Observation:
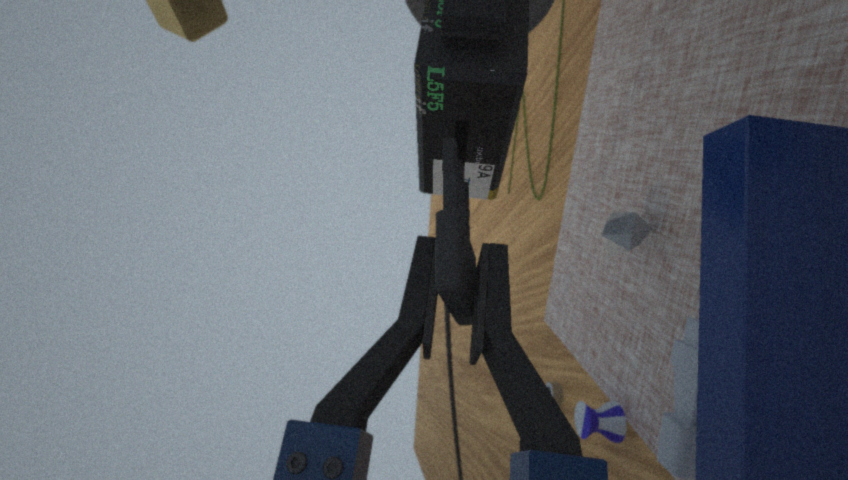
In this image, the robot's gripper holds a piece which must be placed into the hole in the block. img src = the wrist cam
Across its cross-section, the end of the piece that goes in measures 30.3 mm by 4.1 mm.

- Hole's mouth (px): (460, 150)
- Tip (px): (456, 164)
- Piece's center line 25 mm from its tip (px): (457, 229)
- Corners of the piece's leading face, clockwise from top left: (442, 138), (455, 137), (468, 185), (457, 187)
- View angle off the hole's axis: 52°
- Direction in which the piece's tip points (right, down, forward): [0.02, -0.89, 0.45]
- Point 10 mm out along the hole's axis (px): (457, 174)
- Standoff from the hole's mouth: 7.9 mm
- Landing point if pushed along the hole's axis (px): (458, 145)
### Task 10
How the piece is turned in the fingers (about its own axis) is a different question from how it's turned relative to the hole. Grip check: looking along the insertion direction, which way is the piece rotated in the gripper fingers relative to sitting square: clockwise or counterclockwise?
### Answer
Counterclockwise
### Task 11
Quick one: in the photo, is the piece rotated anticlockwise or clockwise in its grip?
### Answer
It's rotated anticlockwise in its grip.
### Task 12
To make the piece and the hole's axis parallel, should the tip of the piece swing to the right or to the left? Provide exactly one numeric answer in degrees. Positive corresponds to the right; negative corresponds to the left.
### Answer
6
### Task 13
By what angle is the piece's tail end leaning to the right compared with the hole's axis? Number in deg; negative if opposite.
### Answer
6
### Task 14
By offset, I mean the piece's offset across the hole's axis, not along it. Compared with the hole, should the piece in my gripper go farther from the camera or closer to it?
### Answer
It should go farther from the camera.
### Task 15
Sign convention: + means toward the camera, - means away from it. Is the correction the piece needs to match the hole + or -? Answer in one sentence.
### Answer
The correction is -.
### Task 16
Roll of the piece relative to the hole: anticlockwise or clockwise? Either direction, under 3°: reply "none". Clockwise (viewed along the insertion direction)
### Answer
Anticlockwise
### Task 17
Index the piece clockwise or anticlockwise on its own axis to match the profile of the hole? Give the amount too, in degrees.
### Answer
13° clockwise
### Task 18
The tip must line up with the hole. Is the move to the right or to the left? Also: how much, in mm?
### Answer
0.6 mm right
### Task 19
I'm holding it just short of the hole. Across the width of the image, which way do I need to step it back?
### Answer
To the right.
